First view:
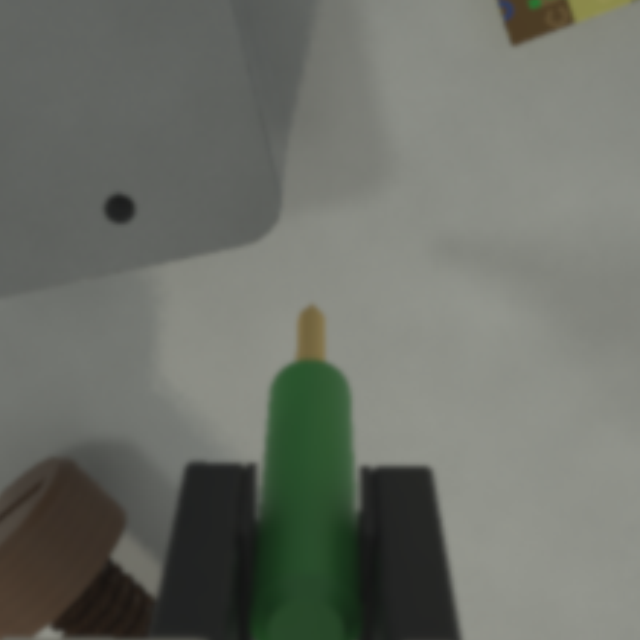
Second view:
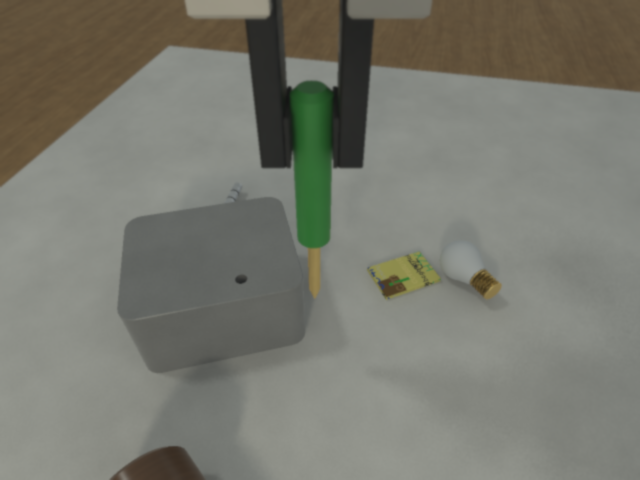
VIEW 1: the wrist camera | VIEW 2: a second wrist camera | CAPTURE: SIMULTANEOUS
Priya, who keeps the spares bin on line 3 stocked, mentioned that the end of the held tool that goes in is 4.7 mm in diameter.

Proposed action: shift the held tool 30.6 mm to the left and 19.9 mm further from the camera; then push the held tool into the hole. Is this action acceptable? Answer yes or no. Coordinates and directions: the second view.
Yes. It's already straight, so go ahead.
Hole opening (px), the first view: (119, 209)
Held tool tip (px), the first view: (311, 305)
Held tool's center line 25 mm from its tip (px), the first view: (310, 365)
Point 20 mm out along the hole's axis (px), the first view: (101, 247)
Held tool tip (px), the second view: (314, 298)
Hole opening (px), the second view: (241, 279)
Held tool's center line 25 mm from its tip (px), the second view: (314, 257)
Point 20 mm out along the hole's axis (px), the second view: (235, 248)
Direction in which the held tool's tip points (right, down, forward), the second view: [0.00, 0.71, 0.71]
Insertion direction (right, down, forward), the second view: [0.00, 0.71, 0.71]
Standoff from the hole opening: 5.5 mm
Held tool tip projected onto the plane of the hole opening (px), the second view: (314, 306)
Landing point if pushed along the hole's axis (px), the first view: (312, 293)
